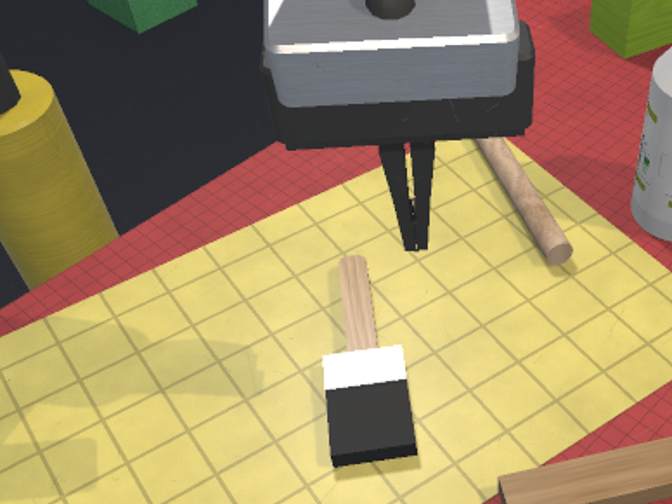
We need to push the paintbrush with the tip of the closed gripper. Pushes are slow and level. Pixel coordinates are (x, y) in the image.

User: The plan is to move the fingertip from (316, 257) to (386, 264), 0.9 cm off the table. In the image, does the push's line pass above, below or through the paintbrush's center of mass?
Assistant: Above it

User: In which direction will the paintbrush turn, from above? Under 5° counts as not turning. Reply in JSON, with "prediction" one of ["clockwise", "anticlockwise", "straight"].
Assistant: {"prediction": "clockwise"}
